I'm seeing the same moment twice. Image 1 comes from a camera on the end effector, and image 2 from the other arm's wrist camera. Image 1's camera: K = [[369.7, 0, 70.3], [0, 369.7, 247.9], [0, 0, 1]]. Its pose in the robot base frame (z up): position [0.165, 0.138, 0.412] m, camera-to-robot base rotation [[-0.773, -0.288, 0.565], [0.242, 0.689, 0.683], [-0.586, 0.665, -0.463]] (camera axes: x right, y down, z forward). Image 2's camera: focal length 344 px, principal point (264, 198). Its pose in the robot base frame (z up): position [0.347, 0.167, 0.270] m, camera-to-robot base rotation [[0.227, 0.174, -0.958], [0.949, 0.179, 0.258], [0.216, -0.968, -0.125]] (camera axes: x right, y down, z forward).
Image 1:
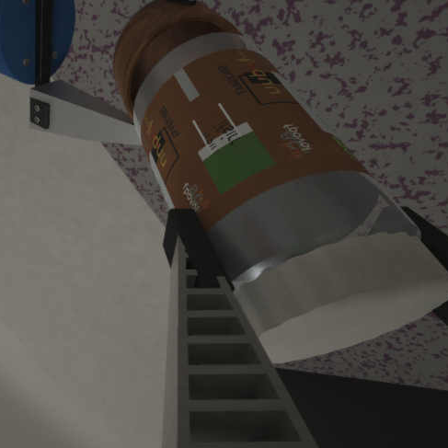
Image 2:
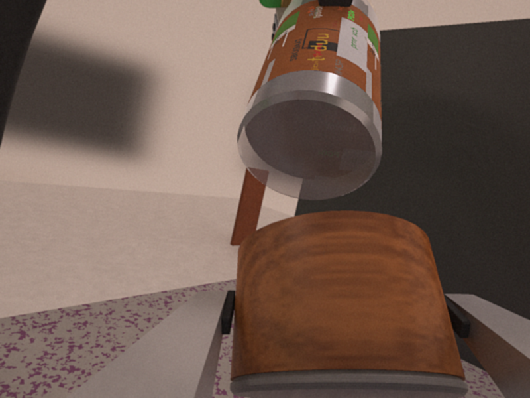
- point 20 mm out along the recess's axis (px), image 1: (197, 100)
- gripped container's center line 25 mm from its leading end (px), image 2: (313, 114)
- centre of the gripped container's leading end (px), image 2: (305, 156)
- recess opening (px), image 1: (185, 84)
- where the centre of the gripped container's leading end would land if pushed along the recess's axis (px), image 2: (311, 246)

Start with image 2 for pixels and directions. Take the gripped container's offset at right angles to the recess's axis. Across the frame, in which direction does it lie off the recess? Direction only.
left

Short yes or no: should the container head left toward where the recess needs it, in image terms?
No
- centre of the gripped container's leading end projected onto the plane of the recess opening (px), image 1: (172, 68)
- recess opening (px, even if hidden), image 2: (329, 257)

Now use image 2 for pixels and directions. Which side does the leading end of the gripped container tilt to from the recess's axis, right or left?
left

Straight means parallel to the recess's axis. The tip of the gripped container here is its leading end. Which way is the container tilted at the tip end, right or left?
Left

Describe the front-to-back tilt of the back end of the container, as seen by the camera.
Leaning away from the camera
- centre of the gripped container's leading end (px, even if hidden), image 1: (194, 97)
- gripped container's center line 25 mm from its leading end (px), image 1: (218, 136)

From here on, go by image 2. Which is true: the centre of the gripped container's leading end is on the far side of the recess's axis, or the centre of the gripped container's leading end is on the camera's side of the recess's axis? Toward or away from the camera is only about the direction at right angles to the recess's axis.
camera's side

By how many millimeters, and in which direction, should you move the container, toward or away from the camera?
10 mm away from the camera
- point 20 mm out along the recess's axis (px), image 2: (325, 204)
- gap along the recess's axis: 35 mm

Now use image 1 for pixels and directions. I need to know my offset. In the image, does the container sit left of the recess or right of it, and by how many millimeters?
Left of it, 8 mm

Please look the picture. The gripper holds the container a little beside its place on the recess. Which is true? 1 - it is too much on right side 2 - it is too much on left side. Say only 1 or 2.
2
